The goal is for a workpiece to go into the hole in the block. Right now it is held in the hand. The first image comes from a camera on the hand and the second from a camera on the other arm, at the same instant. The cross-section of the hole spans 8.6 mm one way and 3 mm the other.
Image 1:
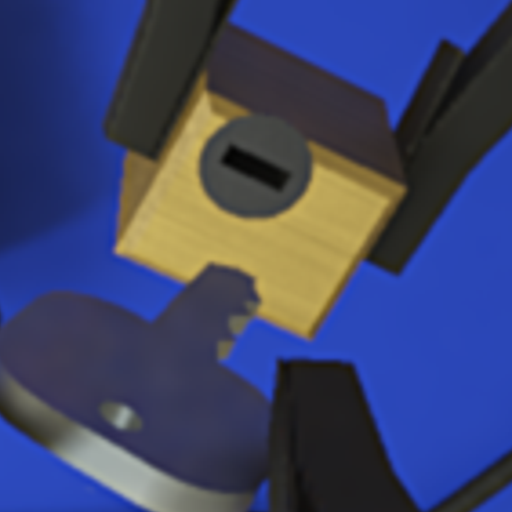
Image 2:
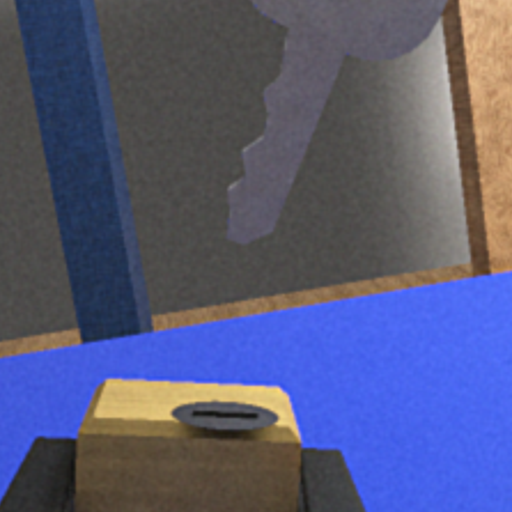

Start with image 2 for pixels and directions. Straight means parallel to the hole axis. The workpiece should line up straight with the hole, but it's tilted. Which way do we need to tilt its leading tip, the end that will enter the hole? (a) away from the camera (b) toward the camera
b

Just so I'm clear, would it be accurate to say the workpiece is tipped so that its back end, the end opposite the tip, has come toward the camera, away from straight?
Yes

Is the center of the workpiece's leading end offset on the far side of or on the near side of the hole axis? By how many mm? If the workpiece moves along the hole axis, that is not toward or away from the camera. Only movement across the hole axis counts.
far side, 4.3 mm

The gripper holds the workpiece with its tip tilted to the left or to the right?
The tip is tilted to the left.

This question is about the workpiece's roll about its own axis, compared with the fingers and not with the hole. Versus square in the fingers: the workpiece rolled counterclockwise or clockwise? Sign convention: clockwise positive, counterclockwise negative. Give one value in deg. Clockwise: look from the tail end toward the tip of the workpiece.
23

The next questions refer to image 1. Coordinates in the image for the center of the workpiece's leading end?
(242, 281)

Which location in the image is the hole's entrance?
(255, 167)

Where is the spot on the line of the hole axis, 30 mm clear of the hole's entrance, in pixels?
(263, 283)

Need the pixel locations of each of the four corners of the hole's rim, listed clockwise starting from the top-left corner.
(230, 142), (292, 173), (281, 192), (218, 162)

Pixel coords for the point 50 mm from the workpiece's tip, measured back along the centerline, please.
(105, 439)

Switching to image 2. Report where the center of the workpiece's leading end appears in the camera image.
(234, 240)

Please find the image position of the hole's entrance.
(225, 415)

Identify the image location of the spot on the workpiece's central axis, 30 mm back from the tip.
(323, 18)

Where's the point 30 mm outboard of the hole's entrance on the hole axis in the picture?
(238, 183)

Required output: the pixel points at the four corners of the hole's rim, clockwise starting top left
(192, 410), (257, 413), (258, 419), (192, 416)

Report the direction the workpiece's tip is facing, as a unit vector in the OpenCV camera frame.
[-0.38, 0.90, 0.21]

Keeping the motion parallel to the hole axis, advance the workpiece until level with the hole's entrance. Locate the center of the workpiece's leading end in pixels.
(225, 406)

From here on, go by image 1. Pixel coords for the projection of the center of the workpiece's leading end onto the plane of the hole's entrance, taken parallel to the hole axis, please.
(239, 196)

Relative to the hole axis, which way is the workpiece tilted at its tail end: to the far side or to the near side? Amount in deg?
near side, 13°

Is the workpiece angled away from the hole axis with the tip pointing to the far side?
yes
